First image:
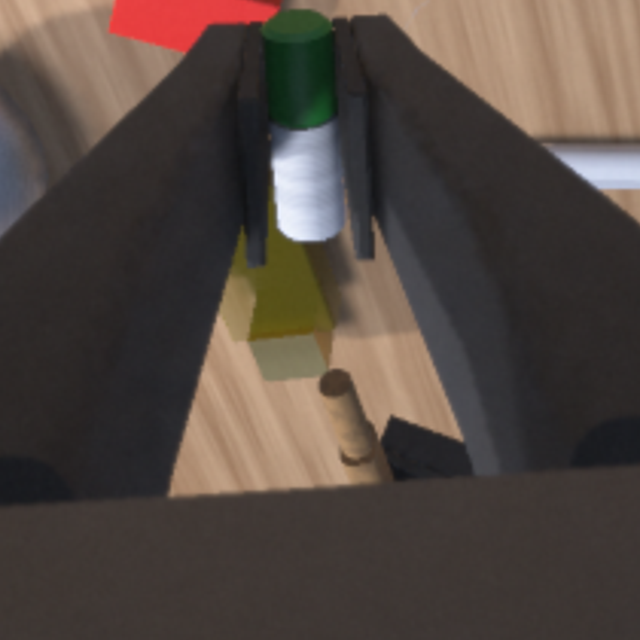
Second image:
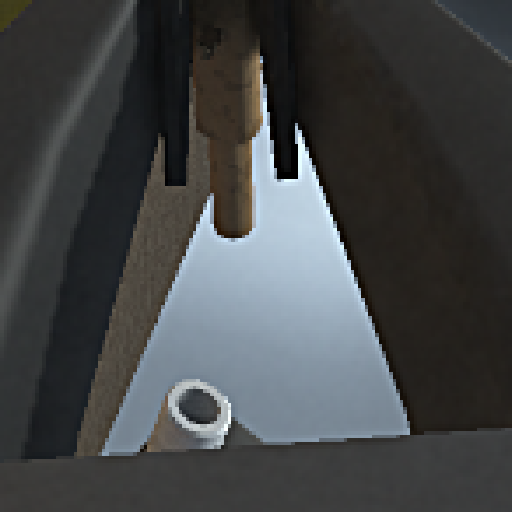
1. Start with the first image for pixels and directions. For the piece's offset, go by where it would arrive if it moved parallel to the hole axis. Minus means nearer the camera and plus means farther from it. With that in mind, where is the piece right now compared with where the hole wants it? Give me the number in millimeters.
+3.6 mm

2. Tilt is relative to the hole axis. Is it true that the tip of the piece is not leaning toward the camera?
No

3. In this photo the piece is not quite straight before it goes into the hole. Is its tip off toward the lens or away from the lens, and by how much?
Toward the lens, 15°

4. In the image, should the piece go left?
Yes

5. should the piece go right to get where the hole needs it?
no

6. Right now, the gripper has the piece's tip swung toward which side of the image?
Left

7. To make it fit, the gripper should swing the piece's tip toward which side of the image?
Right

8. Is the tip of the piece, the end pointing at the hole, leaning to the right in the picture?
No
